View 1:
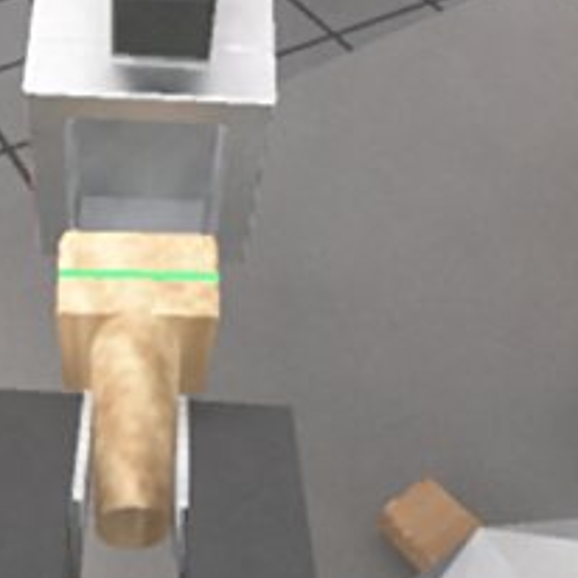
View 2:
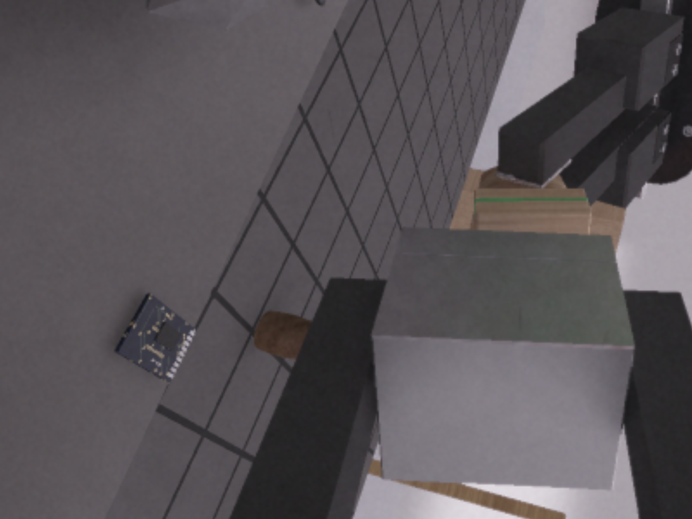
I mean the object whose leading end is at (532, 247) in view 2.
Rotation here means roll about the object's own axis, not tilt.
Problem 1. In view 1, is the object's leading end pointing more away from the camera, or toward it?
away

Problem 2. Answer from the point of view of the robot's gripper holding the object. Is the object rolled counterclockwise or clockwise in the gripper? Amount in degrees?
0°
